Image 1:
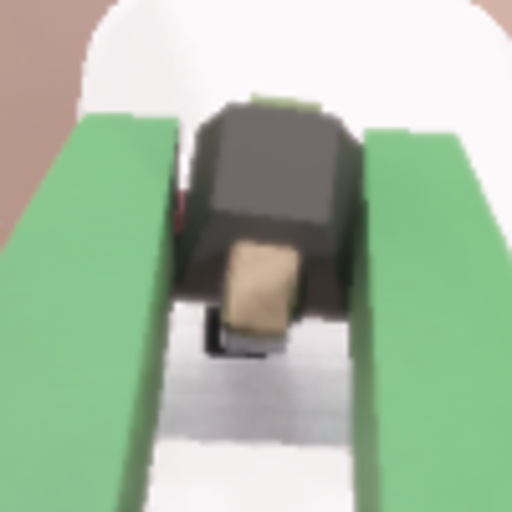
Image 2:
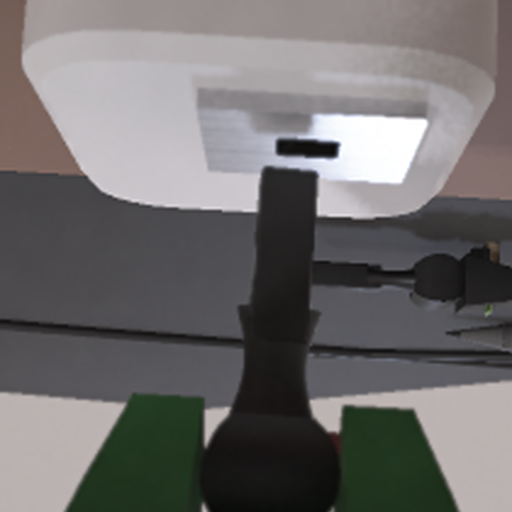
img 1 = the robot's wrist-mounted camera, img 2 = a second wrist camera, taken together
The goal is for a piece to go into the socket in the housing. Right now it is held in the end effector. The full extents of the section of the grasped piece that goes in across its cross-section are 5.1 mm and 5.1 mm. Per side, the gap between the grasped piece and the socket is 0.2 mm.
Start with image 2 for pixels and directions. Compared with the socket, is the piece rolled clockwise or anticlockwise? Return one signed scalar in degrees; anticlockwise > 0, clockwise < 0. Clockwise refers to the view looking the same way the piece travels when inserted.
-4
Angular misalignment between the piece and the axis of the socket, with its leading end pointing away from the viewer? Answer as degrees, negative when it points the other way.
2
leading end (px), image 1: (258, 322)
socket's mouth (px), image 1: (238, 323)
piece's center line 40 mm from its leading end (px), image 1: (275, 177)
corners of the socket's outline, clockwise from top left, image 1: (208, 289), (273, 292), (269, 357), (203, 354)
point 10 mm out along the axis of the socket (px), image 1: (238, 290)
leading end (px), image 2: (288, 176)
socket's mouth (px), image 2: (307, 148)
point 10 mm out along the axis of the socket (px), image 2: (302, 255)
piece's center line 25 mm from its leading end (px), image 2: (268, 452)
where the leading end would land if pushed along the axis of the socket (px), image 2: (290, 145)
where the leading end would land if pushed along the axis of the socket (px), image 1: (257, 330)
